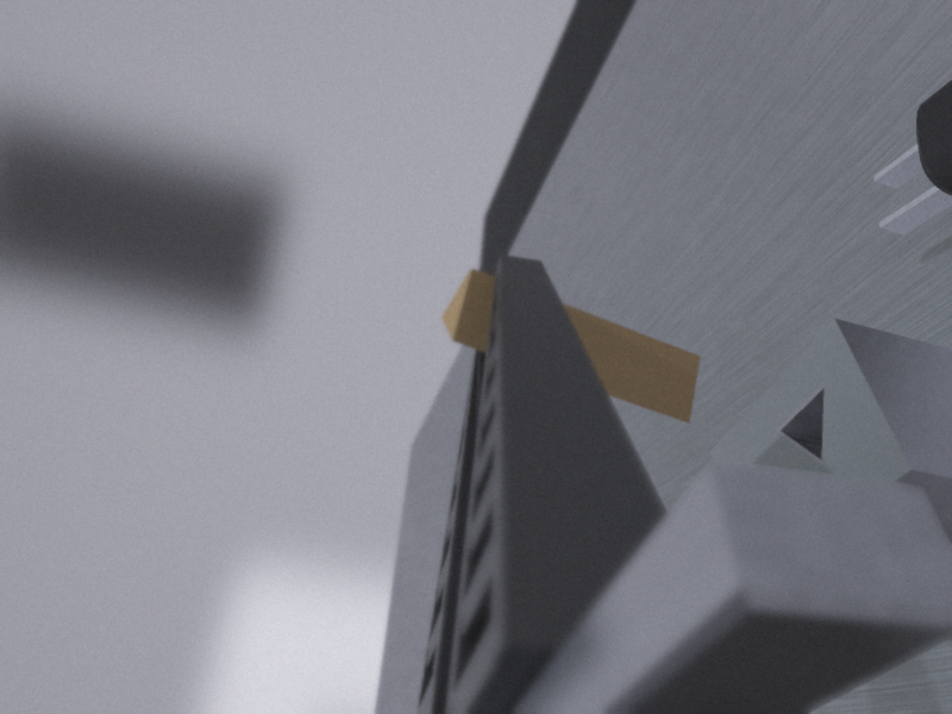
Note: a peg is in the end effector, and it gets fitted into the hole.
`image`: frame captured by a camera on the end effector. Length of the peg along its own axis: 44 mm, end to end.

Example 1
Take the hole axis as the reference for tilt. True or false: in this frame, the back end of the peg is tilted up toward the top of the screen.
True
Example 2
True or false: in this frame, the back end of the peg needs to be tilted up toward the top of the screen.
False
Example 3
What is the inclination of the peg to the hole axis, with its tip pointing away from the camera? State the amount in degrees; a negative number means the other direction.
+6
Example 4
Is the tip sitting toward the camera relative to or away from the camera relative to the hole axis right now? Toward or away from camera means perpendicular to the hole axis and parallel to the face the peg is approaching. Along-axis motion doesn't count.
Away
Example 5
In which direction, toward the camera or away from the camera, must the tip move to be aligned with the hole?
Toward
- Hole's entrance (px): (805, 425)
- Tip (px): (683, 392)
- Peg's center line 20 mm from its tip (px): (584, 356)
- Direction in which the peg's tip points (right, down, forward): [0.90, 0.31, 0.30]
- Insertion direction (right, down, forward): [0.96, 0.21, 0.21]
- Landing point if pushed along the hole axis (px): (803, 419)
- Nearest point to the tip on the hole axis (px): (685, 398)
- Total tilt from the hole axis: 8°
